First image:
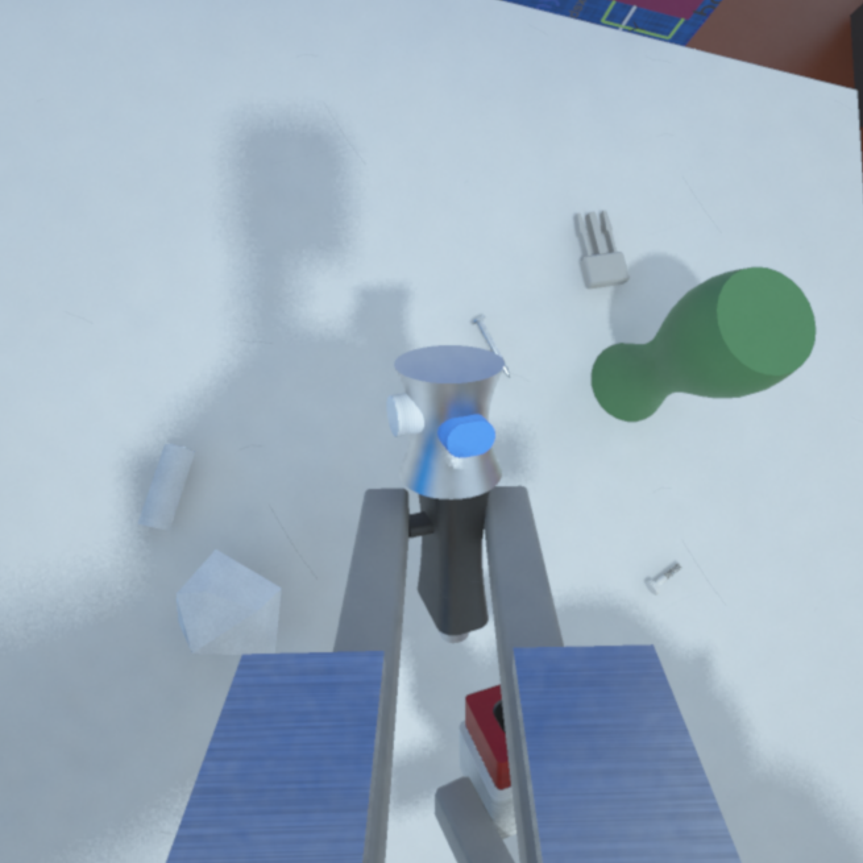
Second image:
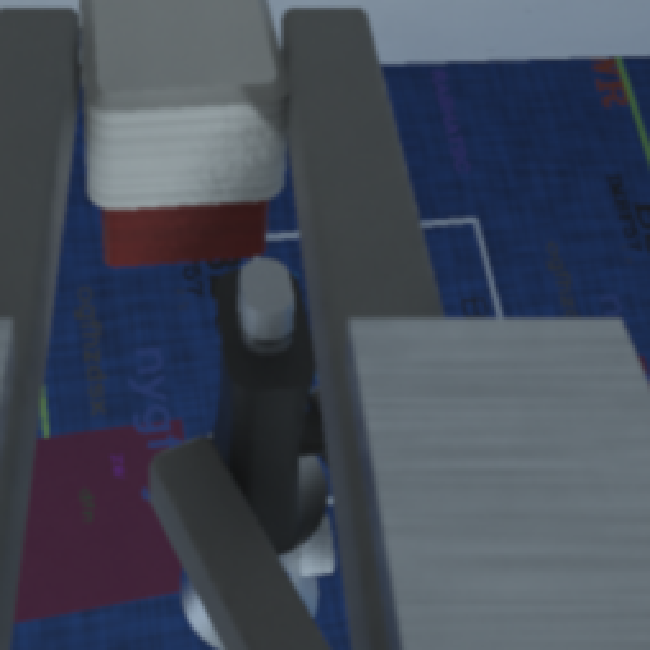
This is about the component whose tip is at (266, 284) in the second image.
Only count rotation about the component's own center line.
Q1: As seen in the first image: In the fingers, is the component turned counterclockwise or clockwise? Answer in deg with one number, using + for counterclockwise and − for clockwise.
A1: 20
